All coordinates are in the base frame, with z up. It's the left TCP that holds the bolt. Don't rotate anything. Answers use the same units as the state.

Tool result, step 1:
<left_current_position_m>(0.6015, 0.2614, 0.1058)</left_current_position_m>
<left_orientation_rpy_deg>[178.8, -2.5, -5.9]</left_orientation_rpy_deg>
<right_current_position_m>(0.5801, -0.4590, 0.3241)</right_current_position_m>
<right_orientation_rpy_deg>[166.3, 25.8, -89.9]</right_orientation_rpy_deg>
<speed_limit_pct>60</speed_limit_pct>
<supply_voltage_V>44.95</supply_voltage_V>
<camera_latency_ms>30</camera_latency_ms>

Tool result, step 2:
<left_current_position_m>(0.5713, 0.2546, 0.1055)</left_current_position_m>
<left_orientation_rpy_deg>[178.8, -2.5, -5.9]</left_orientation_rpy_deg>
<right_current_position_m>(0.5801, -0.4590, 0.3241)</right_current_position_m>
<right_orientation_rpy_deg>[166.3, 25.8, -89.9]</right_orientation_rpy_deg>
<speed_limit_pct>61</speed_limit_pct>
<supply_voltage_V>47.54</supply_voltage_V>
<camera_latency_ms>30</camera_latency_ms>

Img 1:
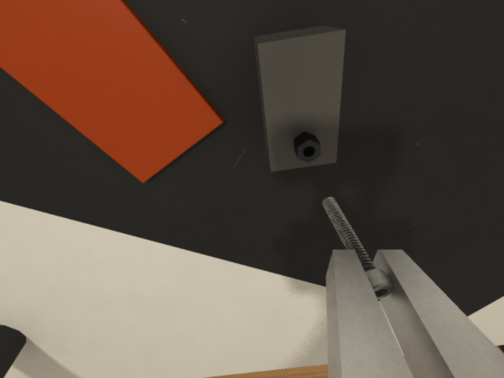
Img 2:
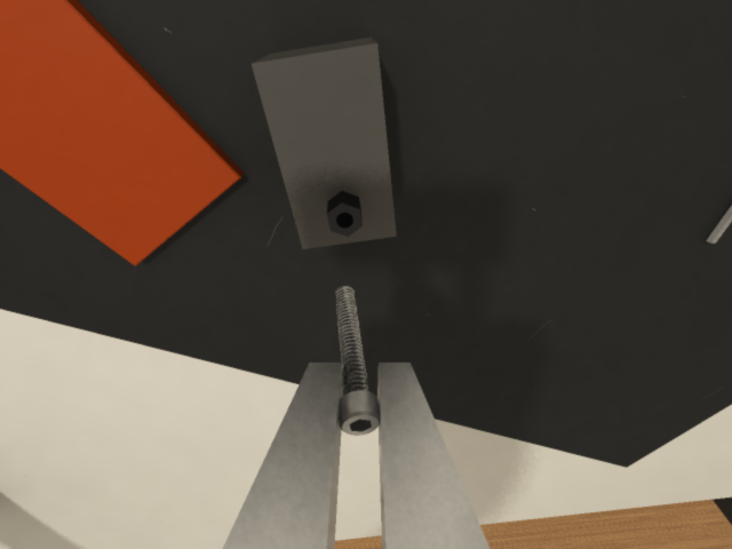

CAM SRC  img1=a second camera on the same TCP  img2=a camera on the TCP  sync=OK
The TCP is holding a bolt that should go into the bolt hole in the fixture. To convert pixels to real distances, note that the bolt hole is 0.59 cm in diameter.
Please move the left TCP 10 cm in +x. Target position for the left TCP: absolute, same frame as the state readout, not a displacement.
(0.6713, 0.2546, 0.1055)
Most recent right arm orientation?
[166.3, 25.8, -89.9]
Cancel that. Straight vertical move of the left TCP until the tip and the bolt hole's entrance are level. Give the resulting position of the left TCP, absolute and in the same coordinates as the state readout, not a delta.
(0.5713, 0.2546, 0.0711)
